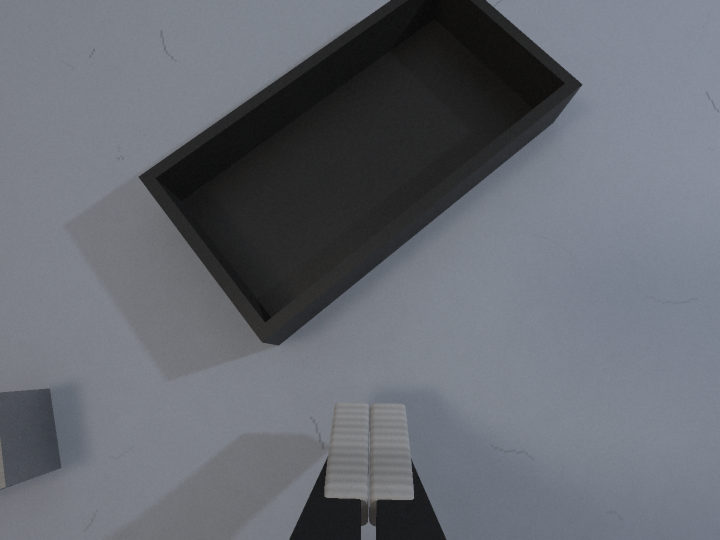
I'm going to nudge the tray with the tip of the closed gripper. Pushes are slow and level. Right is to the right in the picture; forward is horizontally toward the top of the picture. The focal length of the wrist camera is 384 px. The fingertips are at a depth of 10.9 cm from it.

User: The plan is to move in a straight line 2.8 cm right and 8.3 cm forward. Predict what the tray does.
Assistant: It slides, and turns counterclockwise by about 10° (seen from above).

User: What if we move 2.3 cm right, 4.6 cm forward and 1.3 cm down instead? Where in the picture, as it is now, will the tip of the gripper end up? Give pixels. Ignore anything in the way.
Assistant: [434, 267]

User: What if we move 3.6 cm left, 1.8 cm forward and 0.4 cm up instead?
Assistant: [243, 348]

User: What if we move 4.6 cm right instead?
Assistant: [531, 415]

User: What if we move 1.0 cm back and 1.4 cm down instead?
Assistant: [370, 442]

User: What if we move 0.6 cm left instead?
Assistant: [347, 414]

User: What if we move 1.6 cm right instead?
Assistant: [424, 415]
